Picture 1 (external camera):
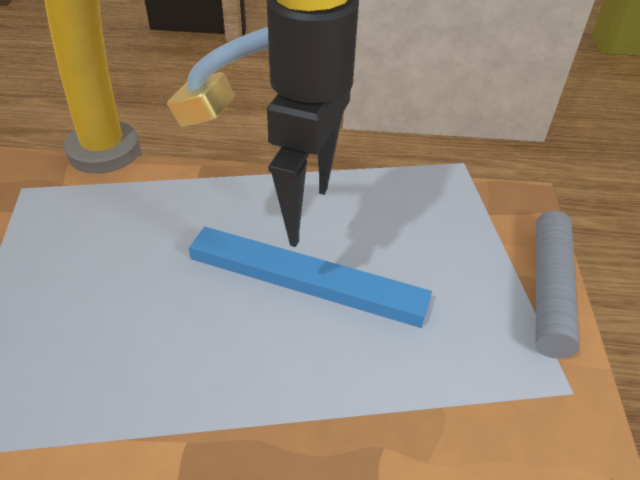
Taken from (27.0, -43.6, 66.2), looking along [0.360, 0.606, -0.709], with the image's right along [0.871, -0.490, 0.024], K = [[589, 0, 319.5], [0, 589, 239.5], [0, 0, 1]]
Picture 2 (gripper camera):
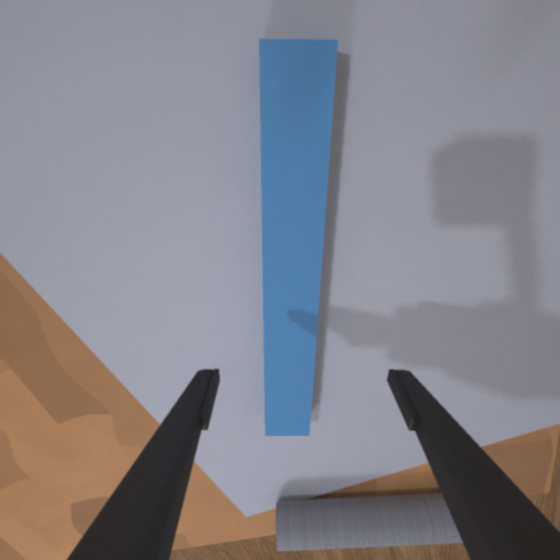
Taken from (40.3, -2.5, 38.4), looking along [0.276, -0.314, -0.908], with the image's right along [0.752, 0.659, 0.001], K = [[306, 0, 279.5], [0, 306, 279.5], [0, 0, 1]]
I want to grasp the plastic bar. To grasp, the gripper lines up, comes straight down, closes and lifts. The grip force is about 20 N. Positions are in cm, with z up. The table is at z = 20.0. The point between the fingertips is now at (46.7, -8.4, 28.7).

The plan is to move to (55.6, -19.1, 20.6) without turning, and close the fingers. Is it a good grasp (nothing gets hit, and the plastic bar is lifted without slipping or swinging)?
No.

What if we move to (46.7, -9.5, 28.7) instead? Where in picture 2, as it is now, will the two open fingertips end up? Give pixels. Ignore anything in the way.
(204, 389) and (367, 389)

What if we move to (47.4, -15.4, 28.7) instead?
(144, 465) and (285, 465)
